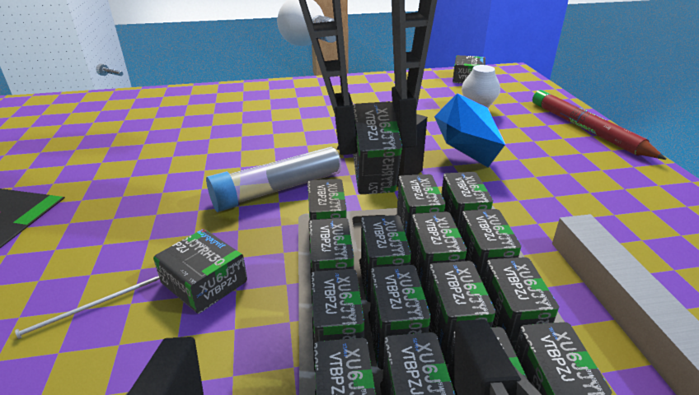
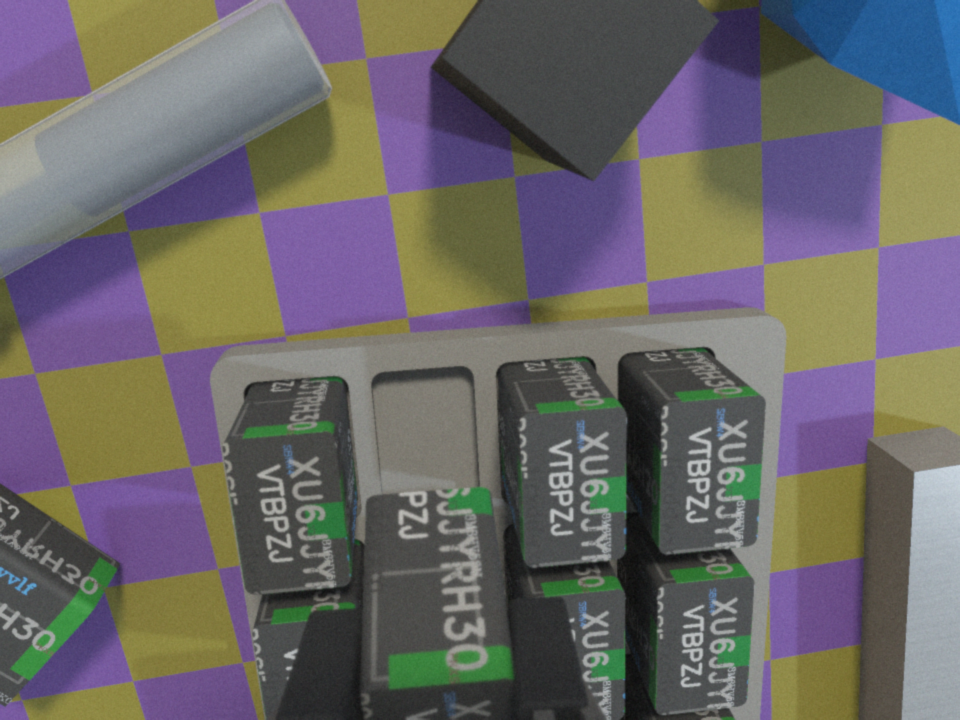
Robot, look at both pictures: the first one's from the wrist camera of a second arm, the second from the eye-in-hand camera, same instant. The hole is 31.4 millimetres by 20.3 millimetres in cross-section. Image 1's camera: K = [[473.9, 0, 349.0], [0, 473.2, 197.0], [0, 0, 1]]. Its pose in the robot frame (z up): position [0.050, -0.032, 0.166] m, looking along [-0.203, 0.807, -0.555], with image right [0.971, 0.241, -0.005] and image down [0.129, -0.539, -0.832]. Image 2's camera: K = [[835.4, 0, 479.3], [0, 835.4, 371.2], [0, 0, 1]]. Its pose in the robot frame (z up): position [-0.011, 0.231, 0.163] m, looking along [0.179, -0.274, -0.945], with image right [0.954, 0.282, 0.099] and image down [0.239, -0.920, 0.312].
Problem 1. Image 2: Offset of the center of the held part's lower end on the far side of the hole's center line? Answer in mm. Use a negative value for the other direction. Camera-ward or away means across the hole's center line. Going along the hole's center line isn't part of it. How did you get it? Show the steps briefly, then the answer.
Image 2: leading end at [433, 556], hole at [427, 442]
Image 1: leading end at [373, 169], hole at [372, 232]
Let g be the gap along the axis, d the offset away from image 2's camera, and s the offset to the right in image 2
s ≈ -0.9 mm
In image 2 it looks 17.6 mm out along the axis: 0.39 g + 0.92 d + 0.01 s = 17.6
In image 1 it looks 30.8 mm out along the axis: 0.79 g - 0.6 d + 0.1 s = 30.8
Solving: g = 40.6 mm, d = 1.9 mm
Answer: +1.9
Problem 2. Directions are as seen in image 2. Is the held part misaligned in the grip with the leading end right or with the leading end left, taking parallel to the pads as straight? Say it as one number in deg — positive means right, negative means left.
-3
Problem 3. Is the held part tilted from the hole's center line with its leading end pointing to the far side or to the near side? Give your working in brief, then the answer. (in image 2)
If it were straight, the held part would be seen about 31° from end-on
It's seen about 51° from end-on
Its back end leans 51 - 31 = 20° to the far side, so its leading end points to the near side
Answer: near side
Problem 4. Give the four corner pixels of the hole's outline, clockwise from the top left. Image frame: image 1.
[351, 216], [386, 214], [396, 249], [357, 252]
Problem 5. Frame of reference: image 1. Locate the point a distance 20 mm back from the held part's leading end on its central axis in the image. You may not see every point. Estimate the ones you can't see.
[375, 142]
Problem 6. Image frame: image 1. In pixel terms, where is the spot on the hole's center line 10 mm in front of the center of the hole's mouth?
[373, 217]
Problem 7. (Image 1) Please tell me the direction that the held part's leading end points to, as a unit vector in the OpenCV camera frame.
[0.00, 0.59, 0.81]
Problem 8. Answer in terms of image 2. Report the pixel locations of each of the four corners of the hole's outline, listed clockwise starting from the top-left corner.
[369, 372], [473, 364], [481, 508], [383, 517]
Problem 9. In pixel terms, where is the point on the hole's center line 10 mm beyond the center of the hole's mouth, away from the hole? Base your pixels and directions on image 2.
[429, 463]
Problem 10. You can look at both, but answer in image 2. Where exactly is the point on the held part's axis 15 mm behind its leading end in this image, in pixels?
[437, 639]
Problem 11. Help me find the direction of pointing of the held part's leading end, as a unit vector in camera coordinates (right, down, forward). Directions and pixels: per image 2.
[-0.09, -0.62, 0.78]
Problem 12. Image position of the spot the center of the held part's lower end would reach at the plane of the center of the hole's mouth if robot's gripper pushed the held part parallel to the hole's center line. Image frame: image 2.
[424, 451]
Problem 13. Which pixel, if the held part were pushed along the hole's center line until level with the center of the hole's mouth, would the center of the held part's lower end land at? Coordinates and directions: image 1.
[371, 234]
